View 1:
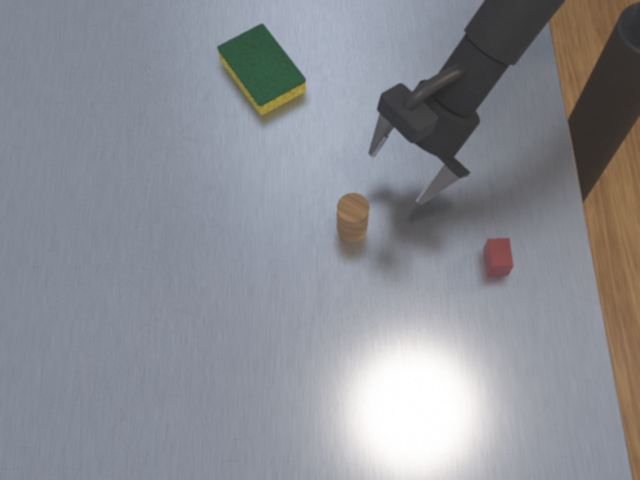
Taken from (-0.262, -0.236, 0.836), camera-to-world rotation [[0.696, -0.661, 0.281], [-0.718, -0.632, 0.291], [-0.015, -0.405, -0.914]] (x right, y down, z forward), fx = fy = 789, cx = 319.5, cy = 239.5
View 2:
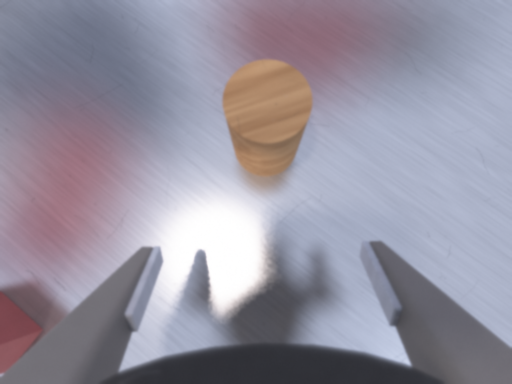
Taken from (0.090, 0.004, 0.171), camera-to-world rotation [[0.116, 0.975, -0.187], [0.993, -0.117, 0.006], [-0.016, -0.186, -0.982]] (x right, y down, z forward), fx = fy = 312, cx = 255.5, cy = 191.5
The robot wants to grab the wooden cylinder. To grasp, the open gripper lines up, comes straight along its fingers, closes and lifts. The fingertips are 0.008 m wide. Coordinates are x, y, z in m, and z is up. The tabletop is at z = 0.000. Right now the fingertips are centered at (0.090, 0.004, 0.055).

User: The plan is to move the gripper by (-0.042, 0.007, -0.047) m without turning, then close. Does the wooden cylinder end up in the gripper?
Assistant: No.

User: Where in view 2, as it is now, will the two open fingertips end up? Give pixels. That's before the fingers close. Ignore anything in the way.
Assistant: (198, 173) and (332, 169)
